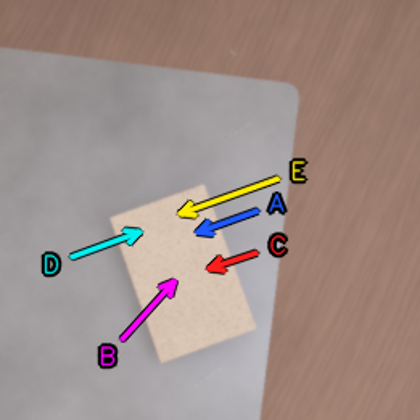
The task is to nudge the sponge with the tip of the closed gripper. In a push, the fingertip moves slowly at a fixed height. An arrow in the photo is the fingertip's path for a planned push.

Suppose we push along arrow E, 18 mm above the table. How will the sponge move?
It slides, and turns counterclockwise by about 20° (seen from above).
